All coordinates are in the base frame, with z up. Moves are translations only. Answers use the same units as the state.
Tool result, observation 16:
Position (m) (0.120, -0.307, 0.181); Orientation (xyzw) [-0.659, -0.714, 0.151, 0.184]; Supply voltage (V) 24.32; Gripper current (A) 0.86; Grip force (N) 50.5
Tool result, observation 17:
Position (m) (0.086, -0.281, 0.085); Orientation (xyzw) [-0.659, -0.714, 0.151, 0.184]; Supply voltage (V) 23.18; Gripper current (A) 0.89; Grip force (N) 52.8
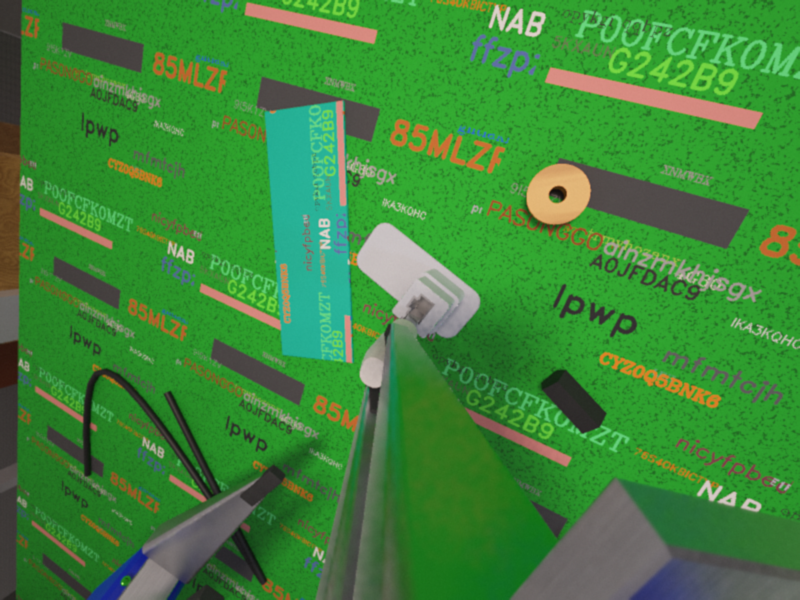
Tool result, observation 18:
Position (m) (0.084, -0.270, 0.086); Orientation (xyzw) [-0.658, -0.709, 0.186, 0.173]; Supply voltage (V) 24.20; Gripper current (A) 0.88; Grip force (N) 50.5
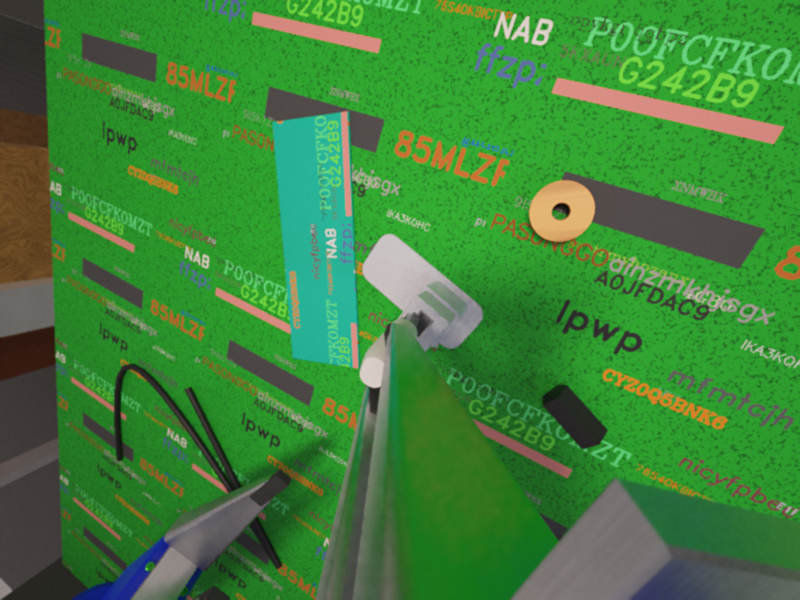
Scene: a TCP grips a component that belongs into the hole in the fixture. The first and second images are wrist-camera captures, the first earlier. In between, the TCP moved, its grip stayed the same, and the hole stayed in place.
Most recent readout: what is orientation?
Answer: [-0.658, -0.709, 0.186, 0.173]

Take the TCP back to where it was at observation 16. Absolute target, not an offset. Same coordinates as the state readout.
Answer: (0.120, -0.307, 0.181)

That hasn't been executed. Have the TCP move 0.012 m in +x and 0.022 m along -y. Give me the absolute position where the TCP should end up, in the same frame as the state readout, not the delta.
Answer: (0.096, -0.292, 0.086)
